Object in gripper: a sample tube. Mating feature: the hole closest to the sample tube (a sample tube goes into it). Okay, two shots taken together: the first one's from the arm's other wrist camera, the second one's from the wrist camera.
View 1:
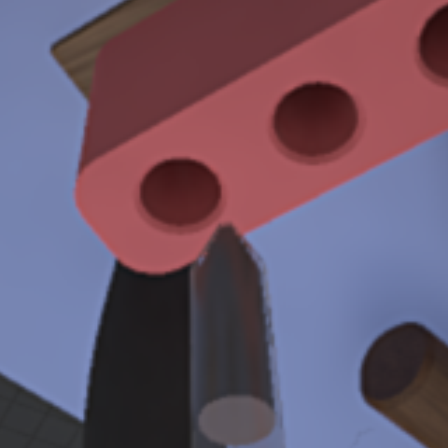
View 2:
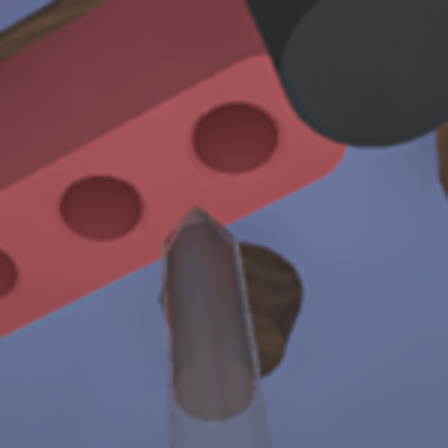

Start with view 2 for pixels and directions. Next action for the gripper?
Tilt the sample tube's tail end 5 deg away from the camera, pivoting on its tip. Shift the sample tube 8.6 mm right and 3.0 mm toward the camera. Then guide it straight in.
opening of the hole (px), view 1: [180, 196]
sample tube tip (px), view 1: [226, 228]
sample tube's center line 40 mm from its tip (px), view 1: [236, 409]
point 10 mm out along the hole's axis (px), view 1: [181, 225]
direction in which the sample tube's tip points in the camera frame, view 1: [0.02, -0.53, 0.85]
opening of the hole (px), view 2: [235, 143]
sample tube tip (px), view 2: [196, 214]
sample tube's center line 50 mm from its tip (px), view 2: [219, 436]
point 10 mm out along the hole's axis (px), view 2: [240, 175]
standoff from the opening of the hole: 16.2 mm
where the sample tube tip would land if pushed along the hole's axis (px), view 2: [192, 159]
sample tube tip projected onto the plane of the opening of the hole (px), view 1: [221, 179]
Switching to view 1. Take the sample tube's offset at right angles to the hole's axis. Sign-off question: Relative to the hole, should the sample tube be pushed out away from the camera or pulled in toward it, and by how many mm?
Out away from the camera, 3.4 mm
